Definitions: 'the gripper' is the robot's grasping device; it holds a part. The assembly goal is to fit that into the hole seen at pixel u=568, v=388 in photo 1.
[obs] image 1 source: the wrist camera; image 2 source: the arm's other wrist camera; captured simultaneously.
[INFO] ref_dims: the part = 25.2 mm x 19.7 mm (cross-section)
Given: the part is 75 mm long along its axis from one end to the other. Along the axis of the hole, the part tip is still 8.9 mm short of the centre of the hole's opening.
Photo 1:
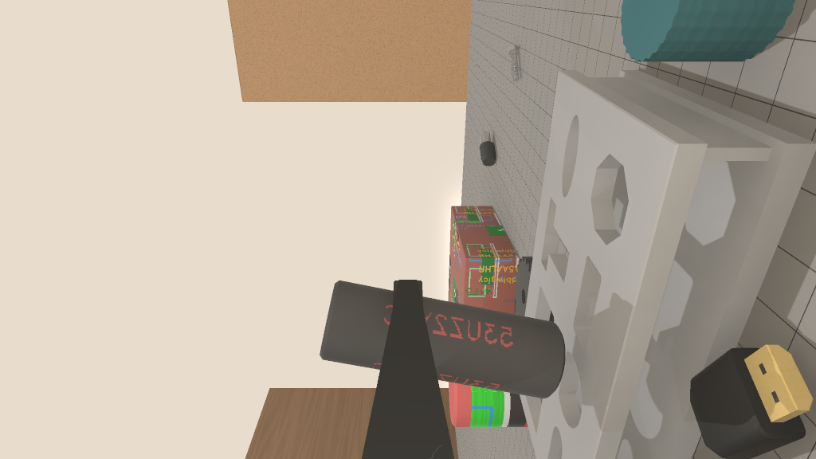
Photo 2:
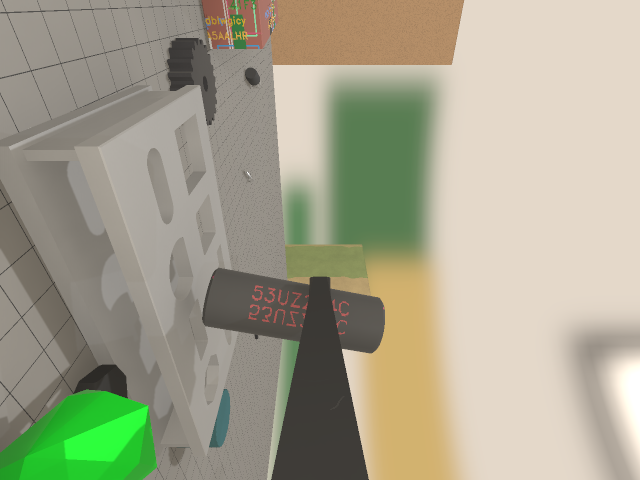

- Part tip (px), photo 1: (549, 359)
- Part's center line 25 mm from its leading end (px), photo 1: (477, 346)
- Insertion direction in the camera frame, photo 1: [1.00, 0.00, 0.00]
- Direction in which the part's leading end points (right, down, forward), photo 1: [0.97, 0.20, 0.11]
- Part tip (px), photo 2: (209, 296)
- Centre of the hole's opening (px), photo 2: (182, 268)
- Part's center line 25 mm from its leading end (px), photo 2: (267, 306)
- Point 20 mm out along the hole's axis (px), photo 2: (231, 268)
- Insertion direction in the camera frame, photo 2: [-1.00, 0.00, 0.00]
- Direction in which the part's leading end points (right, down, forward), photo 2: [-0.97, -0.20, -0.12]
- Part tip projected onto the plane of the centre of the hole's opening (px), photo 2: (189, 296)
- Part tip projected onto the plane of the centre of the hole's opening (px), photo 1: (575, 359)

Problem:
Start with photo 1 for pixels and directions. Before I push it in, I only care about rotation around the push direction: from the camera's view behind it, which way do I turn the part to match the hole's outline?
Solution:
Counterclockwise

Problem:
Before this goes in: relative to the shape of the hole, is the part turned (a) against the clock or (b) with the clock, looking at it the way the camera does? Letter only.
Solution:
b

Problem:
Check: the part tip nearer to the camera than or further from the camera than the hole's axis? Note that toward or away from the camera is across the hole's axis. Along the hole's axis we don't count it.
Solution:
Nearer

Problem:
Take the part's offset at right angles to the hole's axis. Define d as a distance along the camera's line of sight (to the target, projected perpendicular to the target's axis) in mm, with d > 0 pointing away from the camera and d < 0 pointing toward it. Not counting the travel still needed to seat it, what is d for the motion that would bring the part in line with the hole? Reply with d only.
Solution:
10.4

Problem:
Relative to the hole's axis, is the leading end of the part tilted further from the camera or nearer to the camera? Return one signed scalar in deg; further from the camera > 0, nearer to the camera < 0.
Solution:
9.6

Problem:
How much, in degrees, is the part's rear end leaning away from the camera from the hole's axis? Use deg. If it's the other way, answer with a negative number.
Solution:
-9.6

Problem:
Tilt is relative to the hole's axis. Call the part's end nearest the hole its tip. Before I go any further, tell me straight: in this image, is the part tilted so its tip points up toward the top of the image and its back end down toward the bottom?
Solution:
No

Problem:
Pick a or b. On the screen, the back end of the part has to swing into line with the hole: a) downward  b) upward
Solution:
a
